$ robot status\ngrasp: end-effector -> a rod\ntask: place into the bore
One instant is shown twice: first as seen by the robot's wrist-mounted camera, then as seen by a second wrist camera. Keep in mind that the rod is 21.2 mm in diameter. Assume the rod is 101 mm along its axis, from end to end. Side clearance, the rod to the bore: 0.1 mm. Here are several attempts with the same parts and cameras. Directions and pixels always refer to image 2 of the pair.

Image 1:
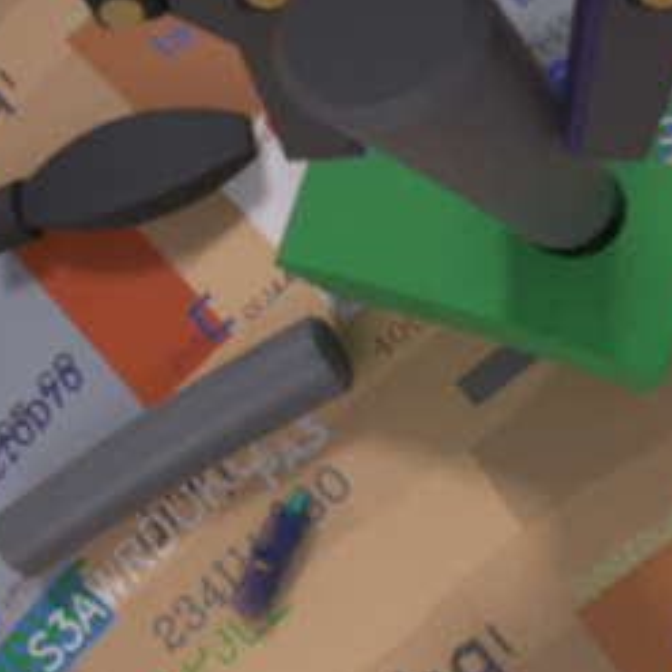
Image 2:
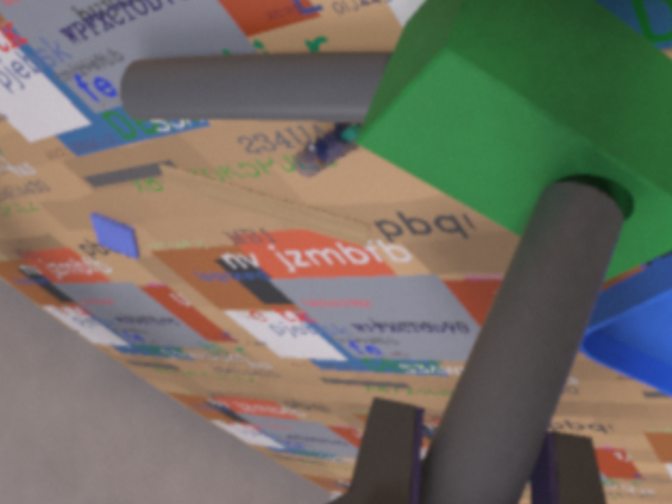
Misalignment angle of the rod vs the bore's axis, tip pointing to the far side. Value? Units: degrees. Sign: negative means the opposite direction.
-1.8
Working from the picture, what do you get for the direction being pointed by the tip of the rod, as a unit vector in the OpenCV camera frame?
[0.38, -0.80, 0.46]

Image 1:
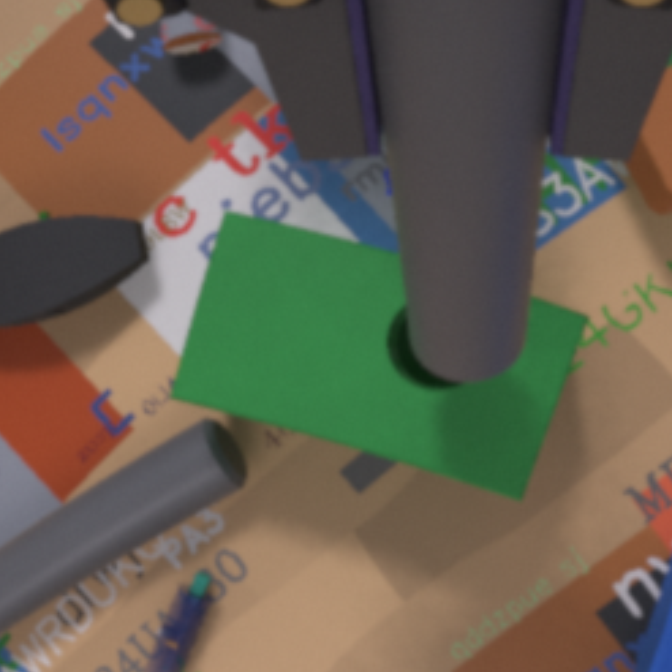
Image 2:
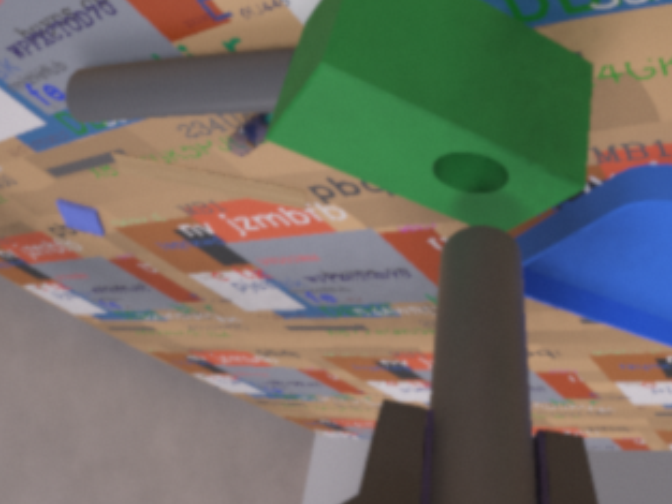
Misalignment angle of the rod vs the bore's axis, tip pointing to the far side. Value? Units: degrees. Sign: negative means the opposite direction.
27.9
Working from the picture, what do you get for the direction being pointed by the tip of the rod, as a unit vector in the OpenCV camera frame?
[0.01, -0.59, 0.80]

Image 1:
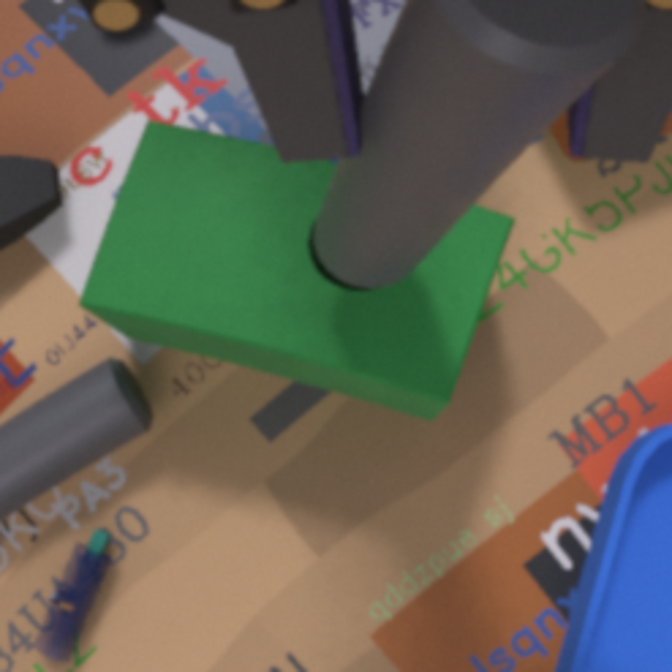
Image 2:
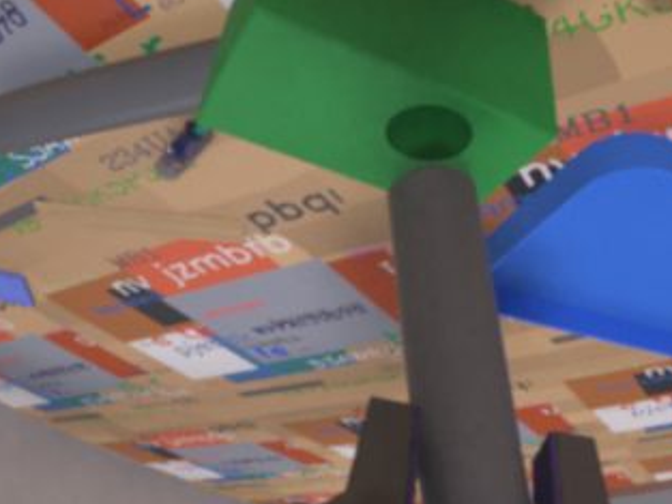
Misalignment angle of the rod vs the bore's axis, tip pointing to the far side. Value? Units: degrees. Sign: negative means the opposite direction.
-1.3
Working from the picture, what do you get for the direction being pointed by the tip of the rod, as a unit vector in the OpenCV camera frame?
[-0.15, -0.86, 0.50]

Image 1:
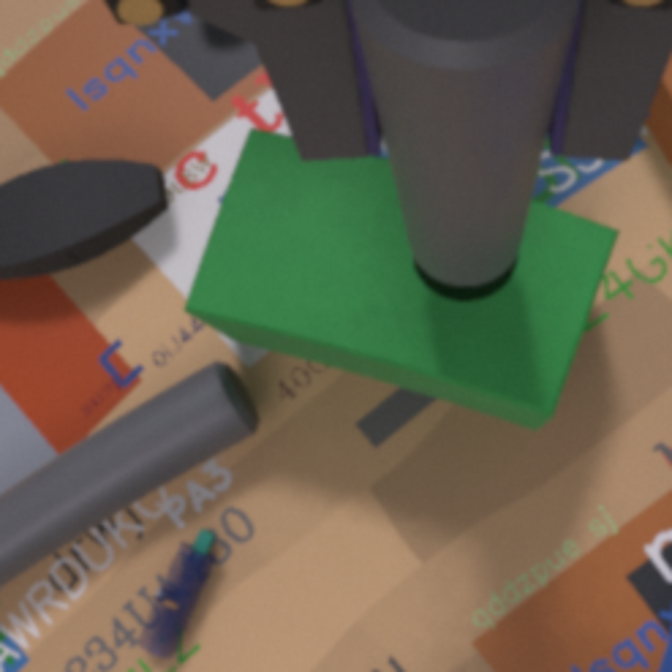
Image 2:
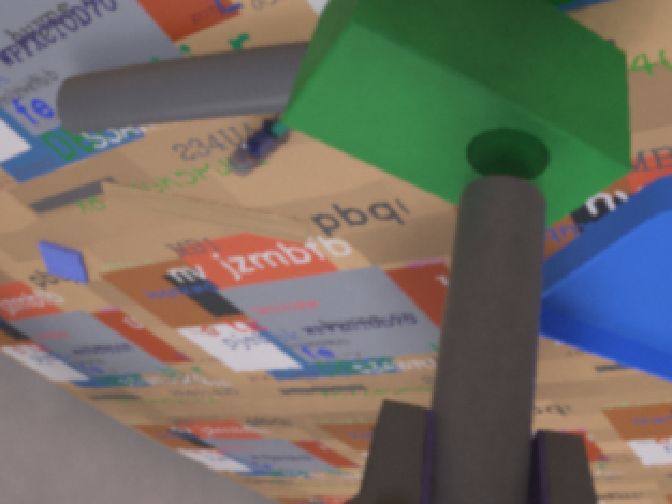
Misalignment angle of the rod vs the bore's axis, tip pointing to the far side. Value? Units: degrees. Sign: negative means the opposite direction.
0.0
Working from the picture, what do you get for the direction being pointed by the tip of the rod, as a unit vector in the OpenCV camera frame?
[0.10, -0.83, 0.55]

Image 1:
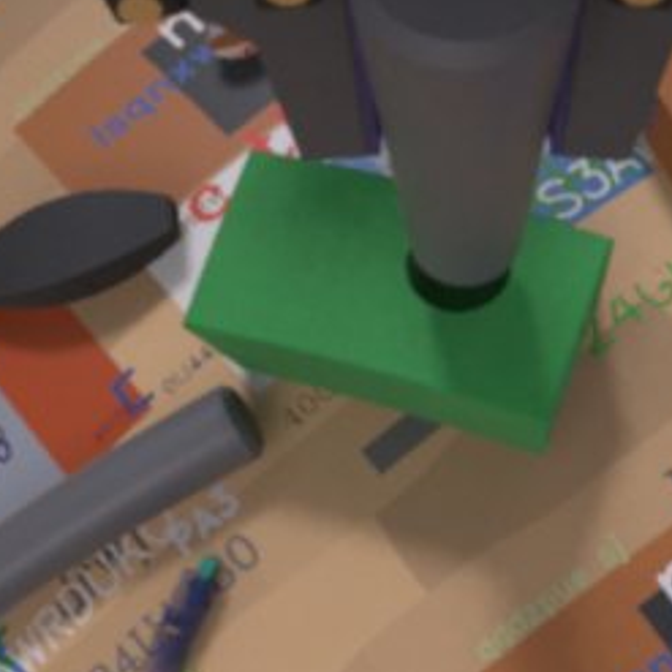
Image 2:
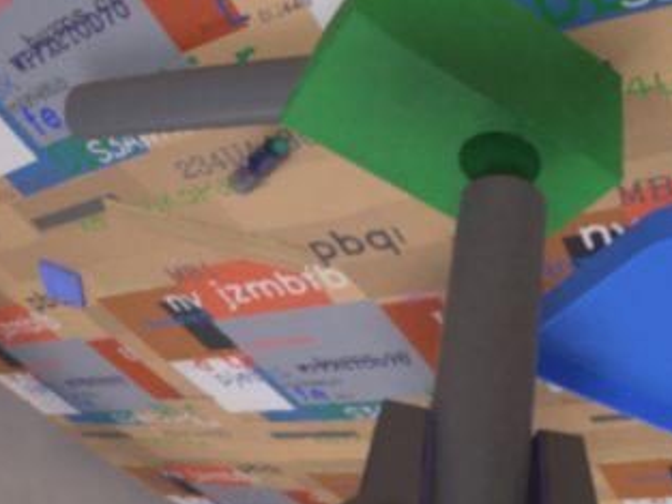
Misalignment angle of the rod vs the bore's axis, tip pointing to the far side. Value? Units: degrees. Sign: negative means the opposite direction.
-6.1
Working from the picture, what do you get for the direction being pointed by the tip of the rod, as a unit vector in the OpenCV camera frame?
[0.10, -0.83, 0.55]
